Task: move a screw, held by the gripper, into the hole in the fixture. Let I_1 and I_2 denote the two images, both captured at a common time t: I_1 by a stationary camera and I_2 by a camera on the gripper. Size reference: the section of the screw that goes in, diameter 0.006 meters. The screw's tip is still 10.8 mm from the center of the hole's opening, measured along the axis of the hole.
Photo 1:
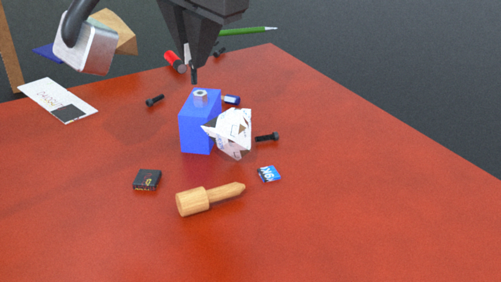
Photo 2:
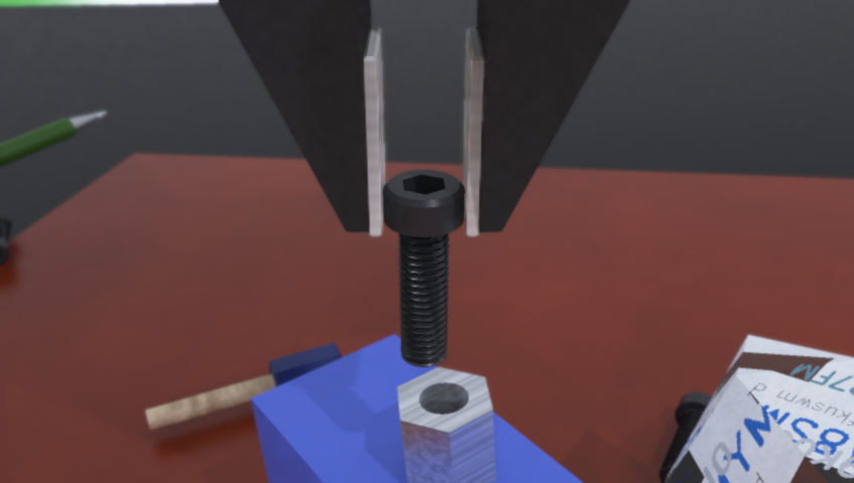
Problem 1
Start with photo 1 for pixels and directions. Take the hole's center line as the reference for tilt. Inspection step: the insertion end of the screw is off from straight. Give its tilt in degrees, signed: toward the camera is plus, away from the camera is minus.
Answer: -4°

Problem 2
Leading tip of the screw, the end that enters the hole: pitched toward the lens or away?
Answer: Away

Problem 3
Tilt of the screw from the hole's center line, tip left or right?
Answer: left

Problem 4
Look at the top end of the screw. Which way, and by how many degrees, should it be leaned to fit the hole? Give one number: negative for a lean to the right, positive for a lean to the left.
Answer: +2°

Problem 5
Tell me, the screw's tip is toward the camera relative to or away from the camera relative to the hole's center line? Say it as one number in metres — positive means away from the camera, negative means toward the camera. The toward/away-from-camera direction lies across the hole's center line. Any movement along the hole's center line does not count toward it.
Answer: -0.0014
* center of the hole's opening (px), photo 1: x=200, y=92
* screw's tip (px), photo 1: x=194, y=83
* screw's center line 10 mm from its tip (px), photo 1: x=193, y=74
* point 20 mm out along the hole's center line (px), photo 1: x=198, y=73
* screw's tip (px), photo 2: x=423, y=354
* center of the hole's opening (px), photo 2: x=443, y=398
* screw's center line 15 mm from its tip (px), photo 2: x=423, y=251
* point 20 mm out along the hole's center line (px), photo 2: x=433, y=271
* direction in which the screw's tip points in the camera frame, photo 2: [0.00, 0.87, 0.49]
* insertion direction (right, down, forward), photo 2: [0.08, 0.88, 0.47]
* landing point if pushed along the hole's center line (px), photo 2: x=430, y=421
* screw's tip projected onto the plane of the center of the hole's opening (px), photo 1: x=194, y=93

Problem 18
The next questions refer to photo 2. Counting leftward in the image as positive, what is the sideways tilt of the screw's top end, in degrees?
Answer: -4°

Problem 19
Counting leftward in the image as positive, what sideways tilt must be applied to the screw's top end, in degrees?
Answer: 4°
